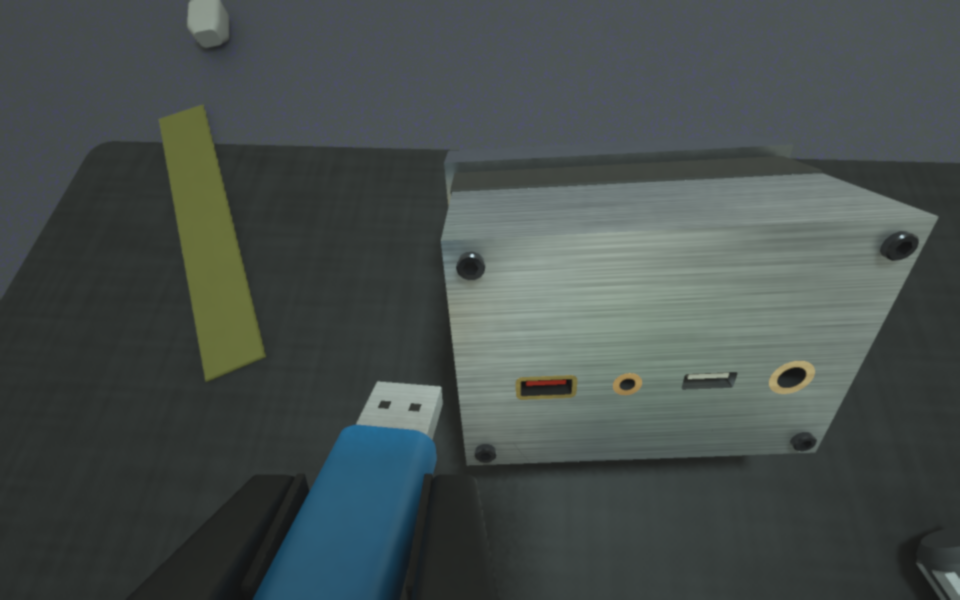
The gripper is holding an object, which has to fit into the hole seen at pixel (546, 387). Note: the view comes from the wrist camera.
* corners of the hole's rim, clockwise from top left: (520, 380), (572, 378), (571, 394), (520, 396)
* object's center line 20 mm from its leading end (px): (372, 489)

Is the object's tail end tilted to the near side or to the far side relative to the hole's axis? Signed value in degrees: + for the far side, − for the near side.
0.3

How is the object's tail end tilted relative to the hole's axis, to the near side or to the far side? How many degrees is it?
far side, 0.3°

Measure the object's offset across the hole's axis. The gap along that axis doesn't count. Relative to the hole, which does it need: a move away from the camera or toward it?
away

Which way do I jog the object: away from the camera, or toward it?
away
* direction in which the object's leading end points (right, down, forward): [0.12, -0.52, 0.85]
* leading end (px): (410, 392)
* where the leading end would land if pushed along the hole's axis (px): (423, 332)
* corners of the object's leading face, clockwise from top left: (376, 380), (441, 385), (442, 404), (380, 398)

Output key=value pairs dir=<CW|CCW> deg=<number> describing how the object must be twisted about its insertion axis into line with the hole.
dir=CCW deg=2.9

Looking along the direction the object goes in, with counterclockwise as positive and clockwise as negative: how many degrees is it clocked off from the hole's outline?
-2.9°

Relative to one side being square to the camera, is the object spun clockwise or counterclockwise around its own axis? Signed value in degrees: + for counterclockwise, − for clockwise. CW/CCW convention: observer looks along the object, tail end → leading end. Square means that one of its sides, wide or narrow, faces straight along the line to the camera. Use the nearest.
20.9
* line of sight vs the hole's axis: 43.2°

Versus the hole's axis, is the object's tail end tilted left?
yes

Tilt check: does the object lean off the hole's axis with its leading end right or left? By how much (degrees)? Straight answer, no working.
right, 7.0°

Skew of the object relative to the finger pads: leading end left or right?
right
